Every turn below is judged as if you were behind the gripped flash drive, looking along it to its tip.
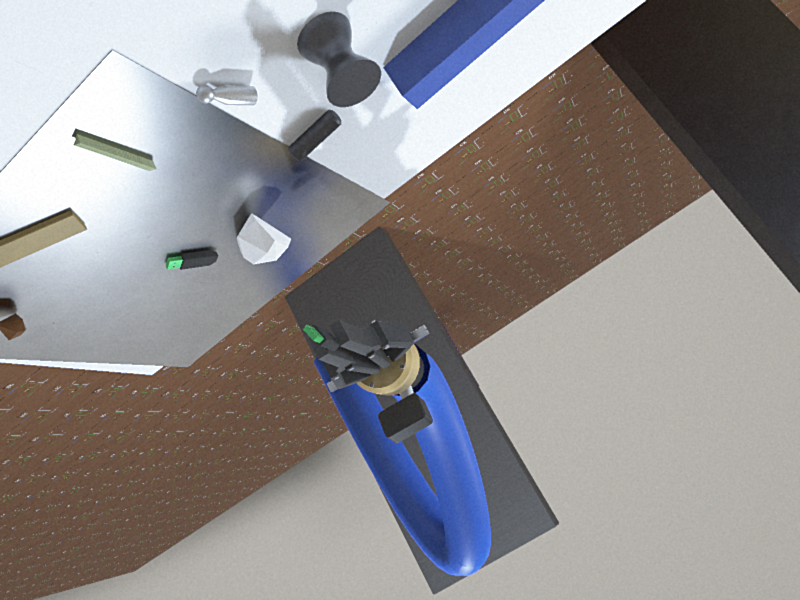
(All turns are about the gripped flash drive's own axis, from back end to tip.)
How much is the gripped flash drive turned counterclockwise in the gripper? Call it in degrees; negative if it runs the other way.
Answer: -16

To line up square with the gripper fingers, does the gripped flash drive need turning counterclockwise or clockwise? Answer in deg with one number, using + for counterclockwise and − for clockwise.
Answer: 16

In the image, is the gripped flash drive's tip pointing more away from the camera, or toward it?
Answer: toward
